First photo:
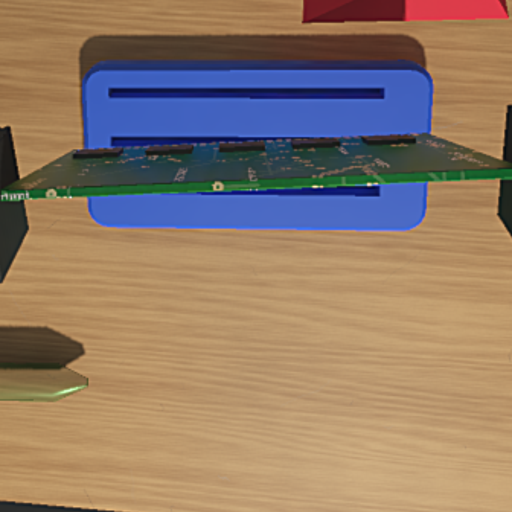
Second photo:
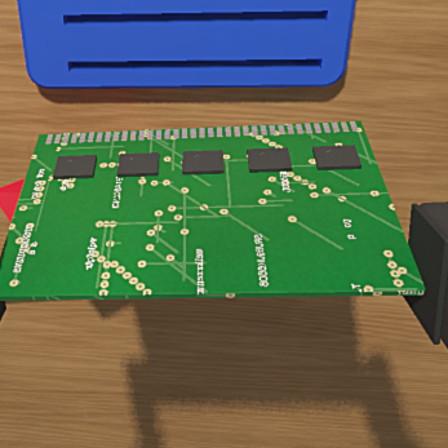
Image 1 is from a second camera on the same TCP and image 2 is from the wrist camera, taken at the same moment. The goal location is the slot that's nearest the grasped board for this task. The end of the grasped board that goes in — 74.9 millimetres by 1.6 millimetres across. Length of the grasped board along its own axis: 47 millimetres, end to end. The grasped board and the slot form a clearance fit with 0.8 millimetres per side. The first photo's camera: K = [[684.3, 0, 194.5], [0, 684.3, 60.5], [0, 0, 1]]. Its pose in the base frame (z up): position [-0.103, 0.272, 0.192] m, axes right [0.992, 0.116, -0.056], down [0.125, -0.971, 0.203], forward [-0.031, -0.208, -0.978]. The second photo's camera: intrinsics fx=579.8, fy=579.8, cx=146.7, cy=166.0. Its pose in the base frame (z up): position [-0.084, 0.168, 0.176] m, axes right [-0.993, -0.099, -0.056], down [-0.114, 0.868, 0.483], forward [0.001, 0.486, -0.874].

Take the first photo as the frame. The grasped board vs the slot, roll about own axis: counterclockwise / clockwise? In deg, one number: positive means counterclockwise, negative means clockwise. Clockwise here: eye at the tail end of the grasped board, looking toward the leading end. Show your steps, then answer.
Across its leading end, its midline runs from (81, 152) to (418, 136)
Matched to the slot, that would run from (81, 144) to (419, 145)
So it's rolled about 3° counterclockwise
Final answer: 3
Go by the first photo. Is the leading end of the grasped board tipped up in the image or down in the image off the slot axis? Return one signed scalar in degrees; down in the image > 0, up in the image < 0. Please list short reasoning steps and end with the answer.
Leading end at (248, 144)
30 mm back along its center line: (252, 166)
If it were straight, that would be at (251, 201)
The difference has a component of 34.1 px up in the image
At about 5.55 px/mm, that's 34.1 / 5.55 = 6.1 mm
Its tail end leans asin(6.1 / 30) = 12° that way, so its leading end points down in the image
Final answer: 12
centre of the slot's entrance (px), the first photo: (244, 93)
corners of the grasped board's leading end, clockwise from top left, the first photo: (81, 148), (418, 133), (419, 140), (81, 156)
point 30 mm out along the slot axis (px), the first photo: (246, 124)
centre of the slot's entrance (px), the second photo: (193, 65)
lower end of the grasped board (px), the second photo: (195, 129)
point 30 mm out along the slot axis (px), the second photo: (194, 103)
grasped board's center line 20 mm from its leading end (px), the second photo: (196, 187)
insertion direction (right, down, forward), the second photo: [0.06, -0.48, 0.87]
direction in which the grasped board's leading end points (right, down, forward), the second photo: [0.05, -0.65, 0.76]
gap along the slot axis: 45.2 mm
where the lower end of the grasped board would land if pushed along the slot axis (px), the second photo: (193, 66)
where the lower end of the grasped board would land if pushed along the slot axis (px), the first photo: (244, 92)
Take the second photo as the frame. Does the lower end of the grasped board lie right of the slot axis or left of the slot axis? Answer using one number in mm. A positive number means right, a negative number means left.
0.0
